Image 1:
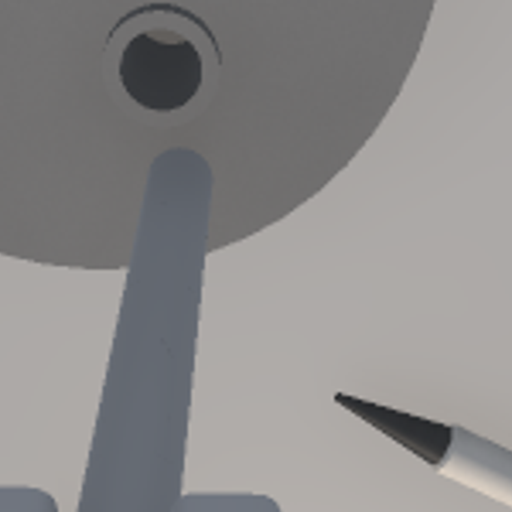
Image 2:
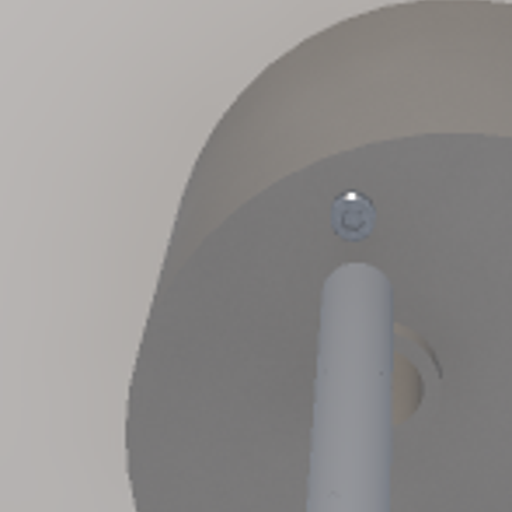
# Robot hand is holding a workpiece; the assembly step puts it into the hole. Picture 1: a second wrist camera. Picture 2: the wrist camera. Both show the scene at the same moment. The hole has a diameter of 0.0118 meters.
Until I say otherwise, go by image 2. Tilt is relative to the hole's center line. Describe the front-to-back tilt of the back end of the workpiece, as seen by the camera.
Leaning away from the camera

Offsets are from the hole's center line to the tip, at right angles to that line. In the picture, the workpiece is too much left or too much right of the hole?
Too much left

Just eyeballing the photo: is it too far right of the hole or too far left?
It's too far left.

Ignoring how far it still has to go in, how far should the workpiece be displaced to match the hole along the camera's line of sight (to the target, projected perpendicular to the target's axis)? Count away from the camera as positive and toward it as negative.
+14.6 mm
